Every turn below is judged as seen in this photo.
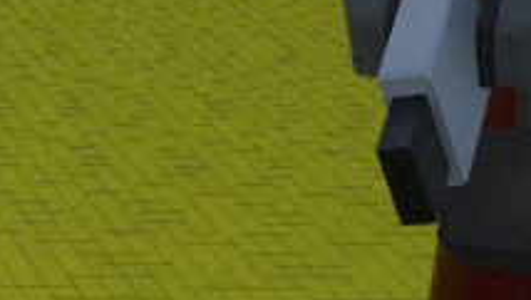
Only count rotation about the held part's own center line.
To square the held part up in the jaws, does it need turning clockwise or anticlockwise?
clockwise

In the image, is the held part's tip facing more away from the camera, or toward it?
toward
